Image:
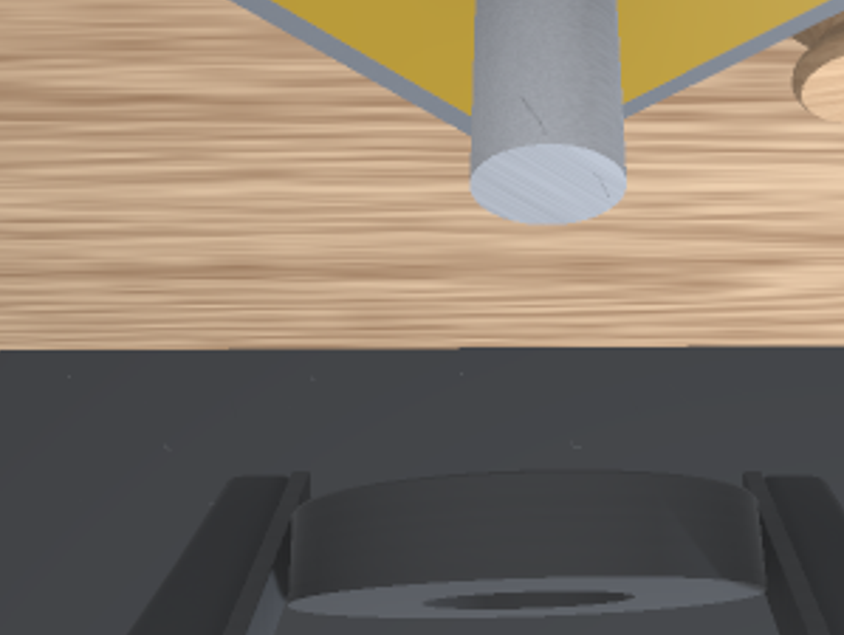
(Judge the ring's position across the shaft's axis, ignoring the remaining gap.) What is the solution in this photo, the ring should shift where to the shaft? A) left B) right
B

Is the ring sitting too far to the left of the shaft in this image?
Yes

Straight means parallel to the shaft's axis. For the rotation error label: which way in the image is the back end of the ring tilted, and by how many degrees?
Right, 2°

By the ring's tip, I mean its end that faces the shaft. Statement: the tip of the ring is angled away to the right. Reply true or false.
false

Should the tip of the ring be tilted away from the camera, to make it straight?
Yes

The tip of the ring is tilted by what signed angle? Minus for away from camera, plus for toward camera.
+8°

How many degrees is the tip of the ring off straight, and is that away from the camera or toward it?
8°, toward the camera

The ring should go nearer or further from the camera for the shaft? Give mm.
Further, 9.4 mm.

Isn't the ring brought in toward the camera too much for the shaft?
Yes

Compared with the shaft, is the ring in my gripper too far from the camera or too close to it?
It's too close to the camera.
